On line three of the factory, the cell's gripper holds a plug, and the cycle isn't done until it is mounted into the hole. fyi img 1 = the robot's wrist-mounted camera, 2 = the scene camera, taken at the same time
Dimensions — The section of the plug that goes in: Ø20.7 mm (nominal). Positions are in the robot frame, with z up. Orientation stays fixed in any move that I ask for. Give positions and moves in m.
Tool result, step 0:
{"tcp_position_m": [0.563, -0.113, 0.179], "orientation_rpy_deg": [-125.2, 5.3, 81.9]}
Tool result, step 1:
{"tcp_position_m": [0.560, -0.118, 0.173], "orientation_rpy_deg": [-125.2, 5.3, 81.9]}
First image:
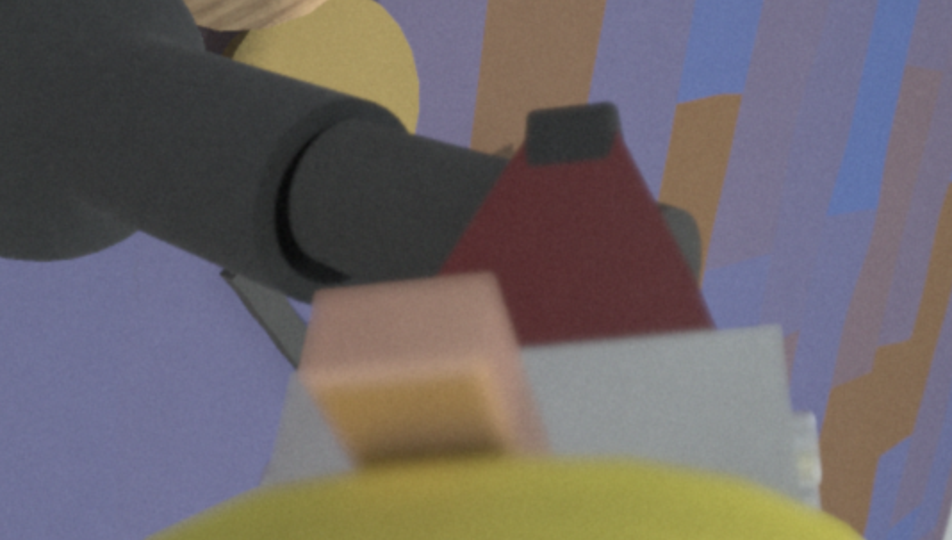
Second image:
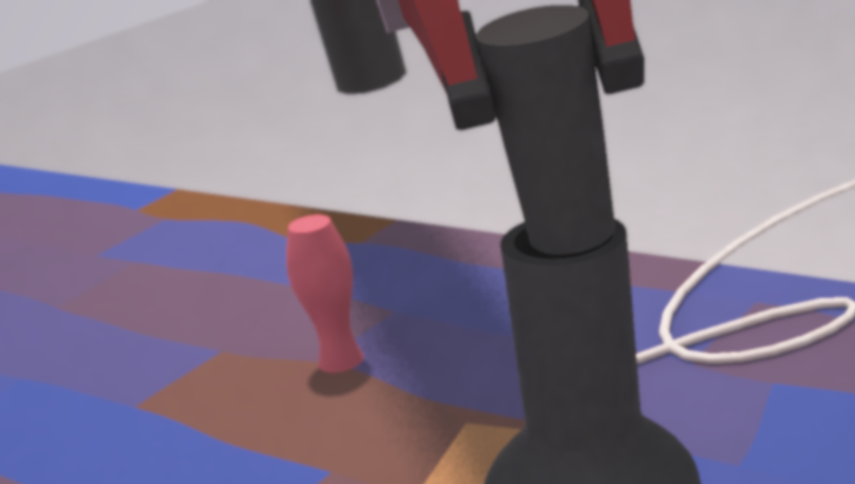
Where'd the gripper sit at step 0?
[0.563, -0.113, 0.179]
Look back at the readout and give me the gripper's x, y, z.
[0.560, -0.118, 0.173]
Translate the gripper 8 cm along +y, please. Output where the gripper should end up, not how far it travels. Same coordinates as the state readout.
[0.560, -0.038, 0.173]
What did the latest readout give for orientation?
[-125.2, 5.3, 81.9]
